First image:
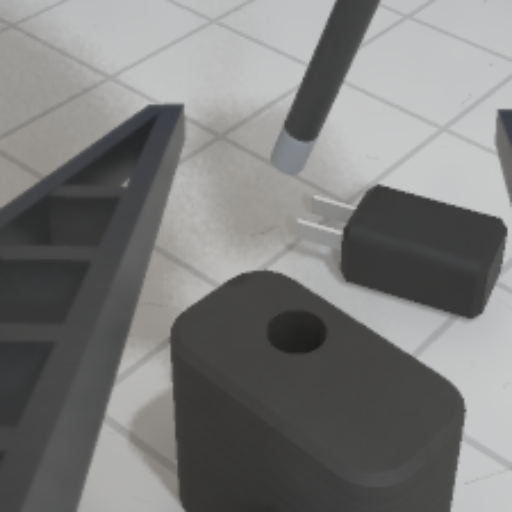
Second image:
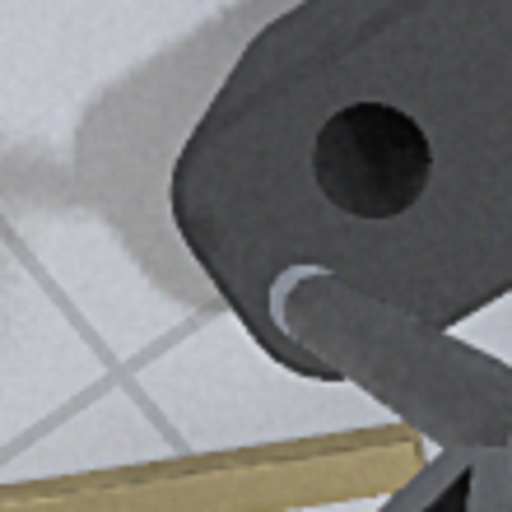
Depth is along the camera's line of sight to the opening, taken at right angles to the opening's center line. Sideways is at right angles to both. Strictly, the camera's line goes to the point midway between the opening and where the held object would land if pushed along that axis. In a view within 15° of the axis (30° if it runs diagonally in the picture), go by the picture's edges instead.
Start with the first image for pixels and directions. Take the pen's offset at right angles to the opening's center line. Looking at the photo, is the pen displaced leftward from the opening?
Yes

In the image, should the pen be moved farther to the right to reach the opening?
Yes

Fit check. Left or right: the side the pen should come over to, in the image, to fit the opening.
Right

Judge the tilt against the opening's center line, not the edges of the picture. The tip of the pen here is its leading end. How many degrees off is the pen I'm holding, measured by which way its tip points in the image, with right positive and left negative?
-15°

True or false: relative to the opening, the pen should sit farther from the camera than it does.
False

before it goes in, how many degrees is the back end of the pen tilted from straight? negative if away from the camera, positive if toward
+12°
